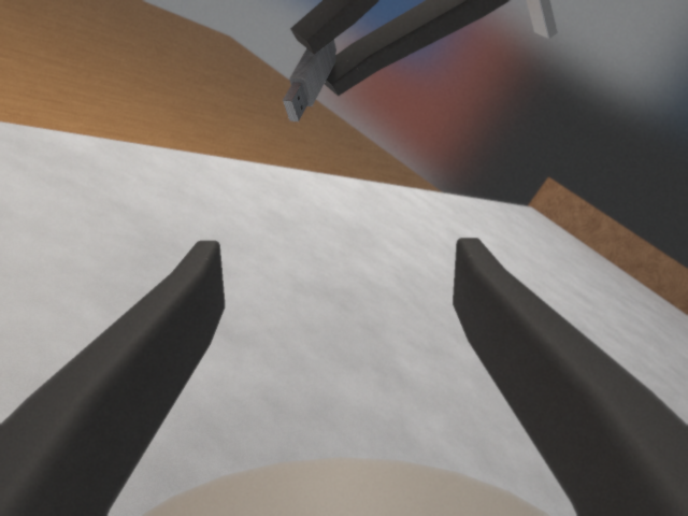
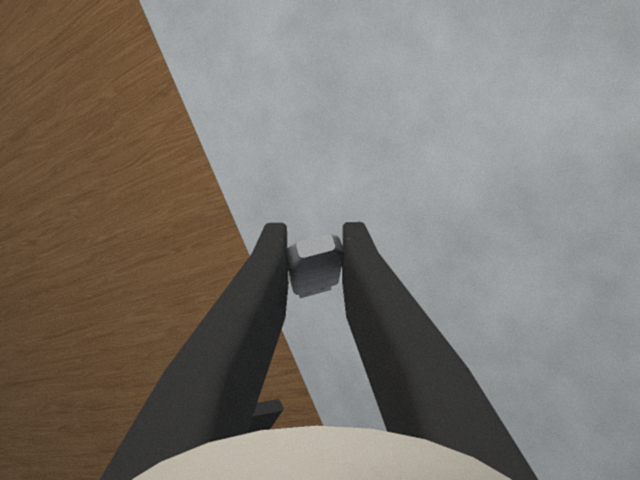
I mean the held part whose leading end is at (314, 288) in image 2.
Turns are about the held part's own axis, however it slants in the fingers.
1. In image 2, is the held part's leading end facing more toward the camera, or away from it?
Away
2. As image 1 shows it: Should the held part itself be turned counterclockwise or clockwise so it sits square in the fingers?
Counterclockwise
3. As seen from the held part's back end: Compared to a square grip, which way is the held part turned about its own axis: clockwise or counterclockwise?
Counterclockwise
